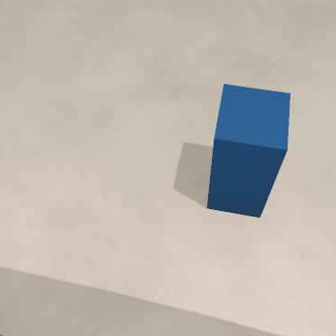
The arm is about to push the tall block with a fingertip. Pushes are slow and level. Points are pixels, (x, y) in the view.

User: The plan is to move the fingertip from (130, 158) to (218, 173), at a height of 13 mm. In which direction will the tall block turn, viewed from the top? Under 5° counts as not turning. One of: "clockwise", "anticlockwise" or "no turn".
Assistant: no turn
